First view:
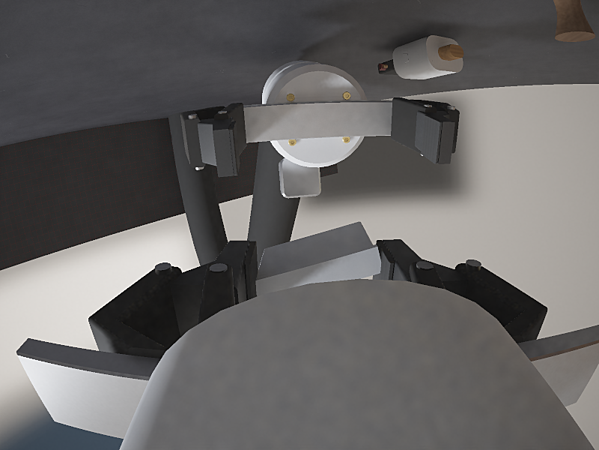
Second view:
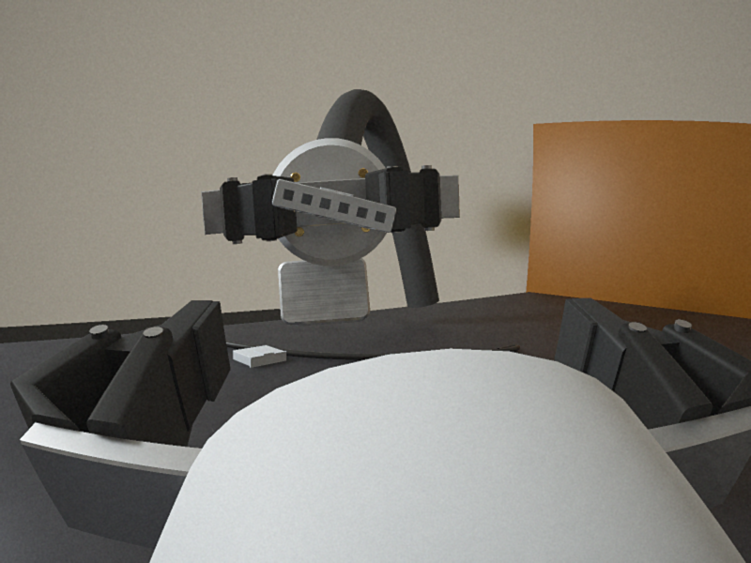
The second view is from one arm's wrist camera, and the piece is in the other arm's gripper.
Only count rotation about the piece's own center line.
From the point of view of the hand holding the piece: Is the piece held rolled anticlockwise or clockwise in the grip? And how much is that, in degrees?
anticlockwise, 17°
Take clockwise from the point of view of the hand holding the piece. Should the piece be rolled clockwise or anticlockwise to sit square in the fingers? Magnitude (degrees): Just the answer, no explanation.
clockwise, 17°
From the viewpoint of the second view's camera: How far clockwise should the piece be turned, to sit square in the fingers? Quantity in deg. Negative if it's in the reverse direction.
-17
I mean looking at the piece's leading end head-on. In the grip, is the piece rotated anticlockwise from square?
no
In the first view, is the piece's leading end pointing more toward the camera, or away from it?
away
